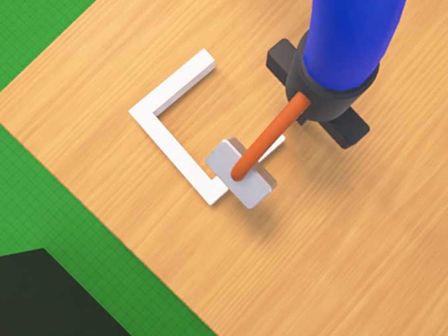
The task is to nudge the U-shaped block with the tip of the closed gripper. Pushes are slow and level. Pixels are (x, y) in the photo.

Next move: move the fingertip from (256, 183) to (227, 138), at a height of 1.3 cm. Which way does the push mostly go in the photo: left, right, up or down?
up

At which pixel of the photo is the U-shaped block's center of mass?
(197, 134)

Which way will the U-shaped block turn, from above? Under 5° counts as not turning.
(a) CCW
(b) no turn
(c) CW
a
